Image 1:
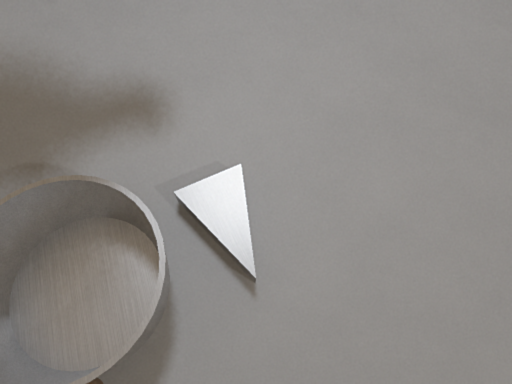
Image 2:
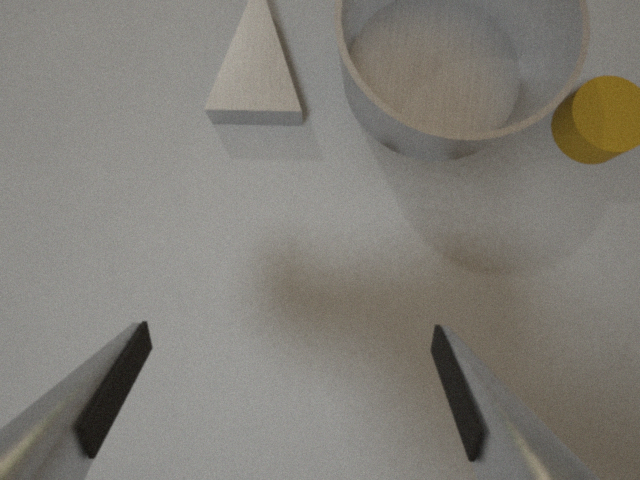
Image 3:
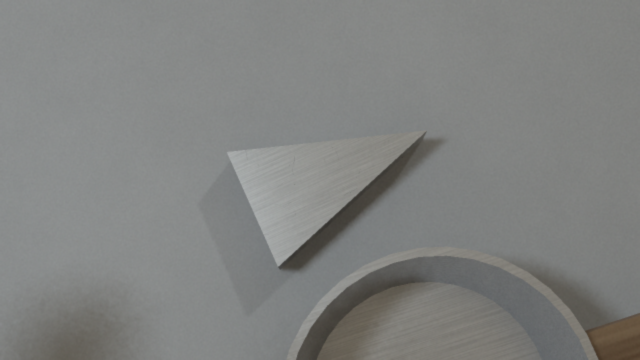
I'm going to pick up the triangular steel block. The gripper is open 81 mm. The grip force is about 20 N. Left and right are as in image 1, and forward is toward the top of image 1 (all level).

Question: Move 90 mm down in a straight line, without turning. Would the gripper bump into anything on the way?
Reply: No.
